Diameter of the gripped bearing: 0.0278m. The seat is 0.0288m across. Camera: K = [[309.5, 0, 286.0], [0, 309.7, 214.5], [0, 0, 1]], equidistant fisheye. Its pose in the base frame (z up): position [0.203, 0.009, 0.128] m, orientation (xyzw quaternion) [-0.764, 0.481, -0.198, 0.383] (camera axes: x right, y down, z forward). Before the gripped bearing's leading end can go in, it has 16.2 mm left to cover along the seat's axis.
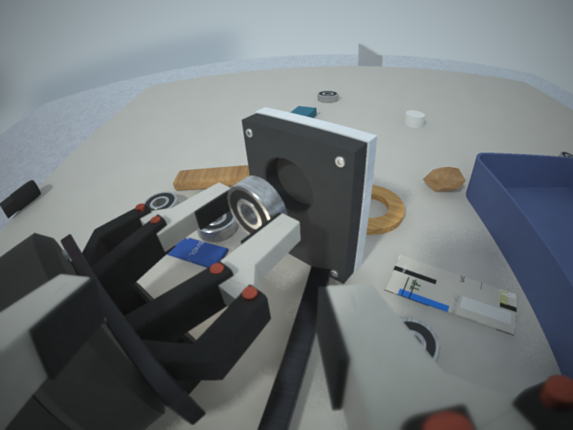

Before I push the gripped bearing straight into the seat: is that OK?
Yes. It's lined up and straight, so slide it straight in.
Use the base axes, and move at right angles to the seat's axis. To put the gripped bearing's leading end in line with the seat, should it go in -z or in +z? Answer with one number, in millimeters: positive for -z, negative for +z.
0
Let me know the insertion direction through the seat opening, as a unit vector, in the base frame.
[0.97, -0.23, 0.00]
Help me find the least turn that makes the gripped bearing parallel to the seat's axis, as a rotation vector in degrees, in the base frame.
[0, 0, 0]
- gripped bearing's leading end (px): [263, 204]
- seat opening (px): [287, 186]
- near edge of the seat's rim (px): [303, 175]
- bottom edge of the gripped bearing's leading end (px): [281, 229]
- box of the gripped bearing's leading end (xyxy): [241, 175, 287, 230]
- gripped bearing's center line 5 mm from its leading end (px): [255, 209]
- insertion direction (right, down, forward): [0.65, -0.51, 0.56]
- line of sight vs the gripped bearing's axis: 58.1 deg
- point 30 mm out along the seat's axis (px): [240, 220]
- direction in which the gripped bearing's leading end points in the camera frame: [0.65, -0.51, 0.56]
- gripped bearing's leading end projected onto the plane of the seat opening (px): [287, 187]
